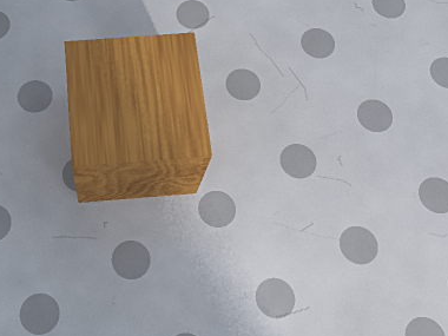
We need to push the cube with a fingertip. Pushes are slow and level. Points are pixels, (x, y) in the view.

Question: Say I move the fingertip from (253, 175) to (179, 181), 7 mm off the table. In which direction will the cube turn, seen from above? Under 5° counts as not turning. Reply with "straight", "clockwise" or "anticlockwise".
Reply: clockwise
